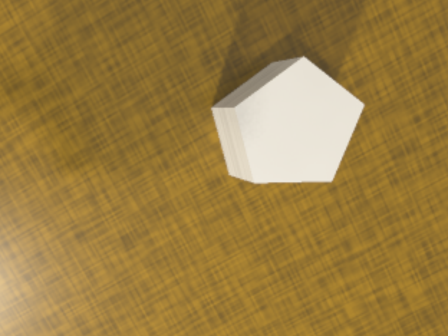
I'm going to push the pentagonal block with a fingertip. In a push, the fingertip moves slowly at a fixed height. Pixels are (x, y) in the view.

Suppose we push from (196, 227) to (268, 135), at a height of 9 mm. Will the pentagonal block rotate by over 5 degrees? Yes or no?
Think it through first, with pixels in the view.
In the view, it goes mostly up.
The center of mass is at (281, 126). Projected to the push's height, it's at (276, 126).
The push's line passes through the center of mass.
Pushing up, through the center of mass, slides it with almost no turn.
Answer: No
